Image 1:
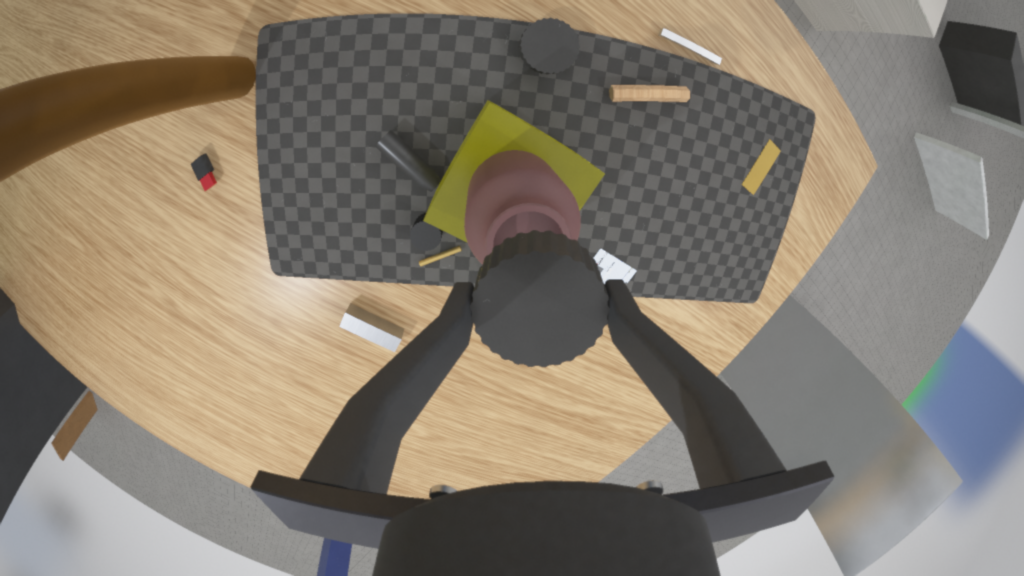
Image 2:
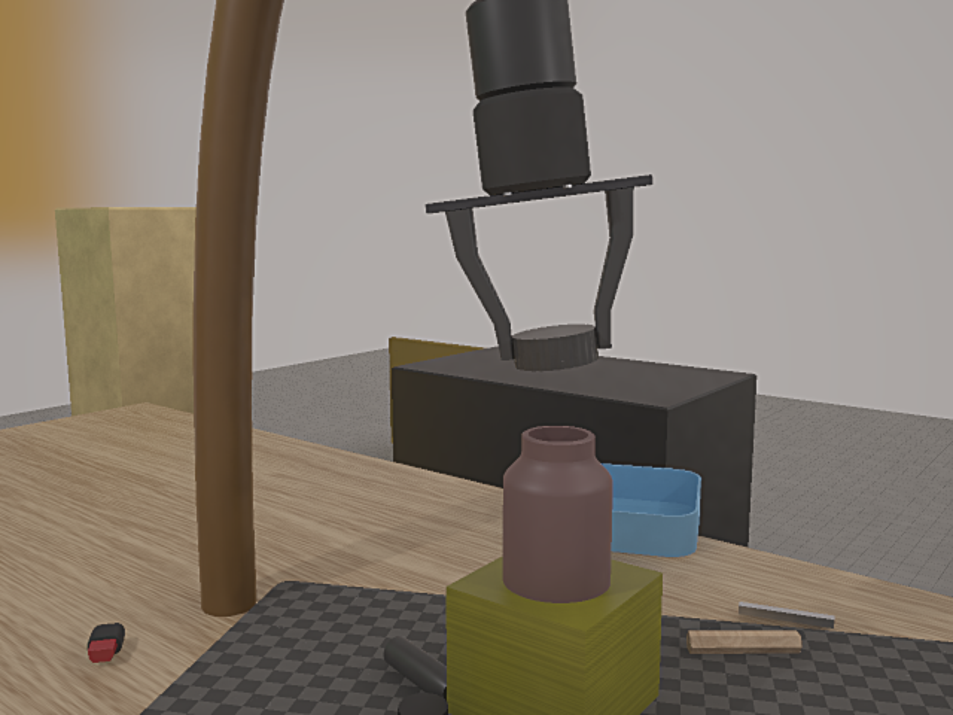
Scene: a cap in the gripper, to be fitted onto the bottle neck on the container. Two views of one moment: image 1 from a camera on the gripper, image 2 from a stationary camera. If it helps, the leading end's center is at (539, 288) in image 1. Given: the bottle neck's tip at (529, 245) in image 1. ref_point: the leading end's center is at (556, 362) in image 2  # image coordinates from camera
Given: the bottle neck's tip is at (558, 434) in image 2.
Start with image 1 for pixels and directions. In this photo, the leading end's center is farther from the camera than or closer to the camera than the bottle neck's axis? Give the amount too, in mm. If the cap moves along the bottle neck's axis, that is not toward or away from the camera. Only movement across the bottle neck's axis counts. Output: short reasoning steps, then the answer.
Image 1: leading end at (539, 288), bottle neck at (529, 245)
Image 2: leading end at (556, 362), bottle neck at (558, 434)
Let g be the gap along the axis, d the offset away from image 1's camera, and s the offset to the right in image 1
s ≈ -1.2 mm
In image 1 it looks 18.0 mm out along the axis: 0.41 g + 0.91 d + 0.01 s = 18.0
In image 2 it looks 44.0 mm out along the axis: 0.97 g - 0.24 d + 0.07 s = 44.0
Solving: g = 45.3 mm, d = -0.6 mm
Final answer: 0.6 mm closer
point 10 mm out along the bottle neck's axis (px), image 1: (531, 253)
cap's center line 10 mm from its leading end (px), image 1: (539, 301)
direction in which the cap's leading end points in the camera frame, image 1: [0.02, -0.50, 0.86]
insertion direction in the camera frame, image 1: [-0.10, -0.49, 0.87]
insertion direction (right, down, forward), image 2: [0.00, 0.99, 0.17]
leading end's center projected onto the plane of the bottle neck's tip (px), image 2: (556, 434)
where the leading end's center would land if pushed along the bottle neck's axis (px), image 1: (526, 245)
